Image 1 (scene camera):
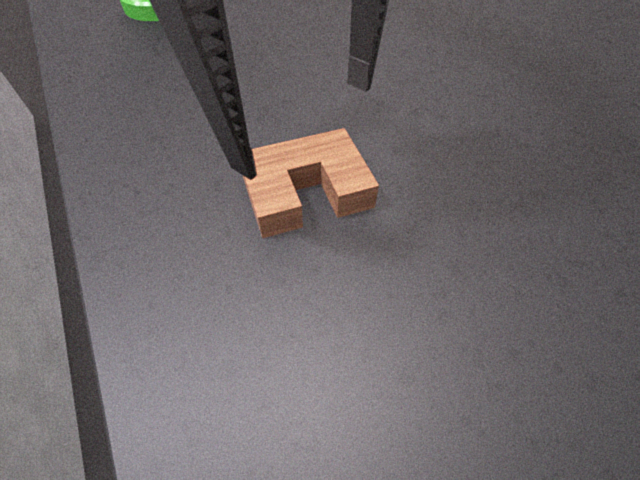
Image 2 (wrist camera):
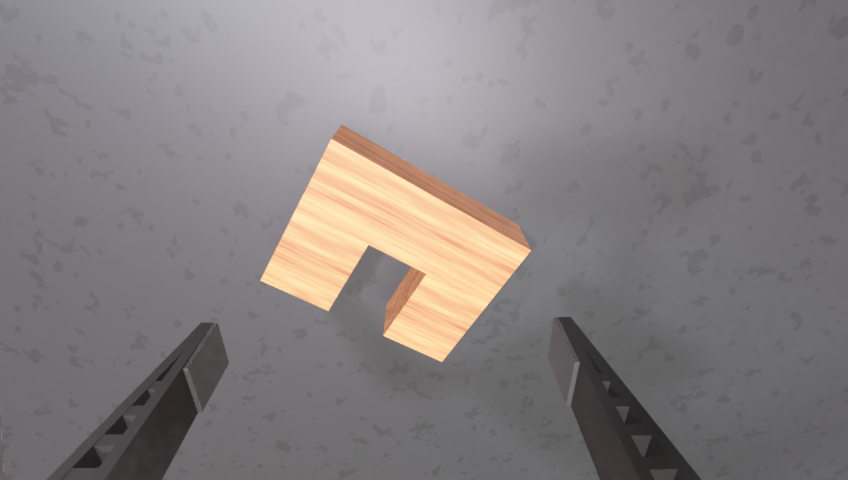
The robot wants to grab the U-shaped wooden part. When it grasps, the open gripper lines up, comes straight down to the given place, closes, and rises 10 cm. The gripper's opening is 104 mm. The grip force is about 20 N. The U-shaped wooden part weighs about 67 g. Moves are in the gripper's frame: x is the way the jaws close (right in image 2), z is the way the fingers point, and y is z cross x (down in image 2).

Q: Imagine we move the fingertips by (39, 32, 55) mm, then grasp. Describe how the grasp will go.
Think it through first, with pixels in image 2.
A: Open fingertips: (370, 315) and (592, 312)
Their height above the table: 8 mm
Way in: clear.
The fingers overlap it by 15 mm from their tips.
Width at the pads: 31 mm
Once gripped, the pads press on it about 5° from head-on.
Weight: about 67 g
Center of mass: (398, 246), 40 mm horizontally from the middle of where it's gripped
The pads can hold that.
Answer: It's held firmly, and lifts cleanly.

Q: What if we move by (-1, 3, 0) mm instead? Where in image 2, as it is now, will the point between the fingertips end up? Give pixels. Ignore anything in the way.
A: (386, 347)

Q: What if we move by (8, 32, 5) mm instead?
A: (414, 400)

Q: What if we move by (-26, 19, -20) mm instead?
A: (299, 436)

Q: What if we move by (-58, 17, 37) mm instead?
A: (254, 314)
